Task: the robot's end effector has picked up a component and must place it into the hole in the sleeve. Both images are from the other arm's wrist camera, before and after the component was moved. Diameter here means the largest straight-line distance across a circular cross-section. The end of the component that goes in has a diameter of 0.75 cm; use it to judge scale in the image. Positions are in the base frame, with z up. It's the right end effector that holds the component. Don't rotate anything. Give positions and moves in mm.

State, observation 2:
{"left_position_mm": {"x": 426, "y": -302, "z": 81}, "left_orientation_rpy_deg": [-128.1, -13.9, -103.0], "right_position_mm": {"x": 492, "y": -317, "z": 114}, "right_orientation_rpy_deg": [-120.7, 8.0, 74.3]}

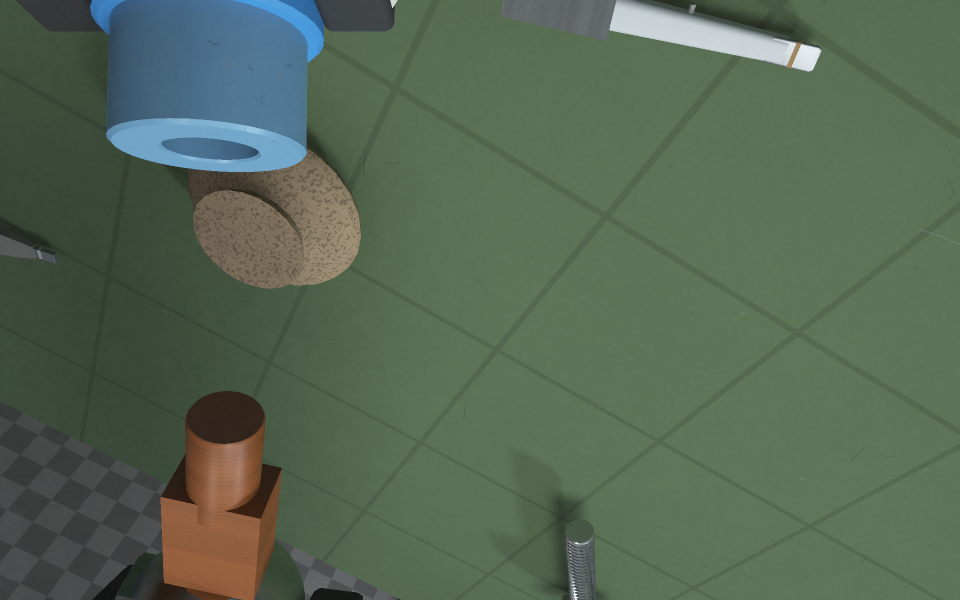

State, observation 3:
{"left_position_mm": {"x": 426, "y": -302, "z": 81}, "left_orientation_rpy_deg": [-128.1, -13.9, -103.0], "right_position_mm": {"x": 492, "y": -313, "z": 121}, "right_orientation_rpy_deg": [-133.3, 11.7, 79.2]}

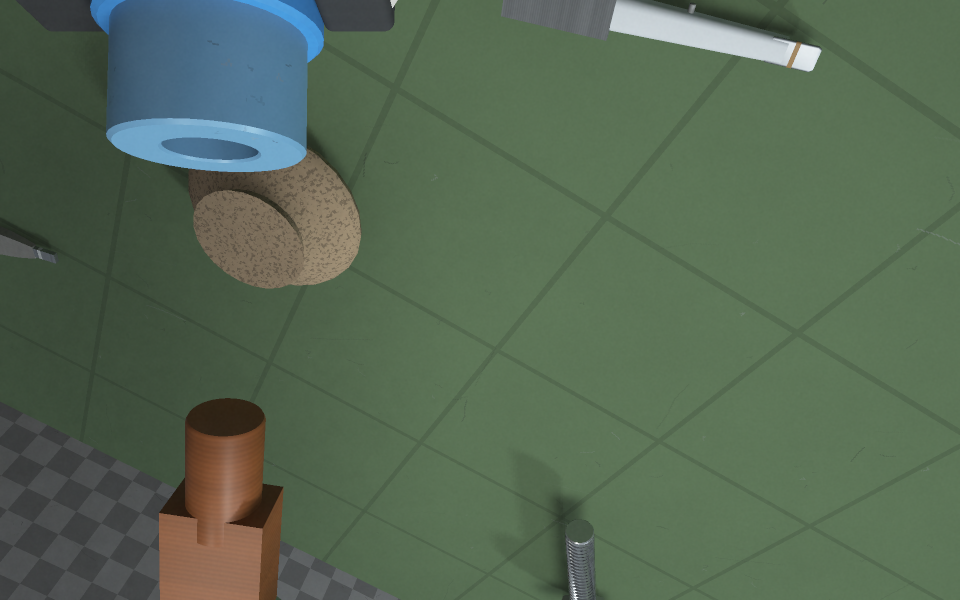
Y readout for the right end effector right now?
-313 mm
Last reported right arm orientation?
[-133.3, 11.7, 79.2]
